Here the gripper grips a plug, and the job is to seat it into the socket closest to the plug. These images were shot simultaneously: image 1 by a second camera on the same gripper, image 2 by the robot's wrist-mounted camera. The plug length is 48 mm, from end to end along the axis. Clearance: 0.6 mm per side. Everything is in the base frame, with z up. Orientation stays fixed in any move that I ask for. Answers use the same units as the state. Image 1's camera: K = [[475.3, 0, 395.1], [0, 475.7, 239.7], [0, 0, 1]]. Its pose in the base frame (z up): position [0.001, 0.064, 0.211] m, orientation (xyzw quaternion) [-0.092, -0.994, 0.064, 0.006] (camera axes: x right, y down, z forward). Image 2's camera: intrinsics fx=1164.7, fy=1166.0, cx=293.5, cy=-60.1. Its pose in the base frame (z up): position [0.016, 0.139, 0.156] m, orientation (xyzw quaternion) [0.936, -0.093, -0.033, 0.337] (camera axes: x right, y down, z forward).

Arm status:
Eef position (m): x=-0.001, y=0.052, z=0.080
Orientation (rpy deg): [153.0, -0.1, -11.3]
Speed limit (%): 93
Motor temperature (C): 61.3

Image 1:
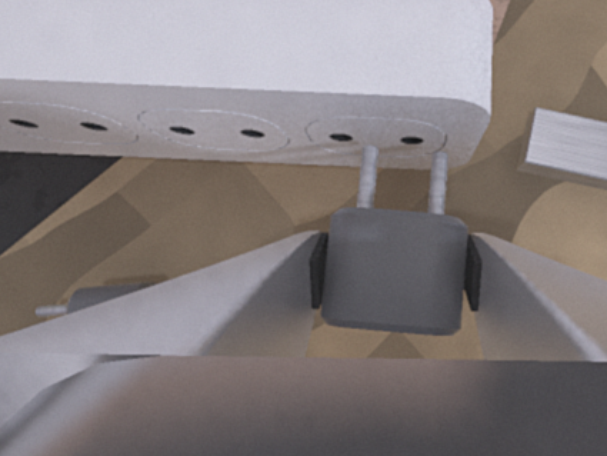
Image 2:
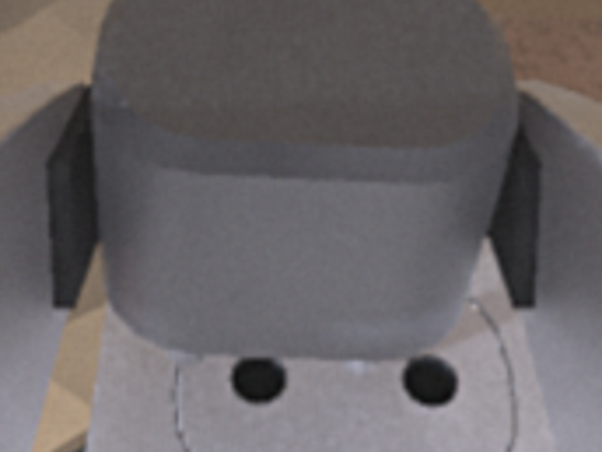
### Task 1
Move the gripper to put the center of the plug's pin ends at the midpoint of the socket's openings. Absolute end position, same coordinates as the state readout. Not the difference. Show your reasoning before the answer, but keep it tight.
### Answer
Now at x=-0.001, y=0.052, z=0.080
Move by x=0.007, y=-0.004, z=0.002
x: -0.001 + 0.007 = 0.006
y: 0.052 - 0.004 = 0.048
z: 0.080 + 0.002 = 0.082
Answer: x=0.006, y=0.048, z=0.082

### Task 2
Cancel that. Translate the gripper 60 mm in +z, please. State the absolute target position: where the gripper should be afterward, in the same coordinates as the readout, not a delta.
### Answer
x=-0.001, y=0.052, z=0.140
